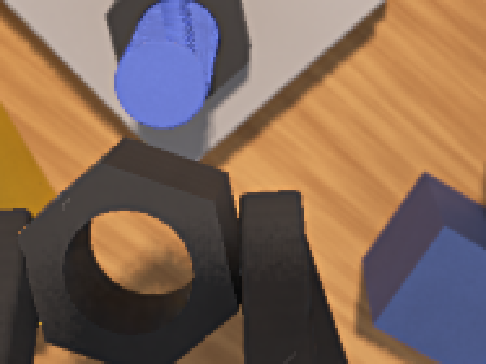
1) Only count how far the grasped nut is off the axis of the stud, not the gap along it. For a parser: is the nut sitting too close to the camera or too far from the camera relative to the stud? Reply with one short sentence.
It is too far from the camera.

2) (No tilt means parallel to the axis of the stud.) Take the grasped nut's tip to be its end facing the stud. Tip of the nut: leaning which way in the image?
Right

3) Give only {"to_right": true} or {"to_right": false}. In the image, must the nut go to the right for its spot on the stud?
{"to_right": false}

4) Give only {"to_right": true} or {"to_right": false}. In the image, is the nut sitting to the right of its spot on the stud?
{"to_right": true}

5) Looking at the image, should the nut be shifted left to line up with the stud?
Yes
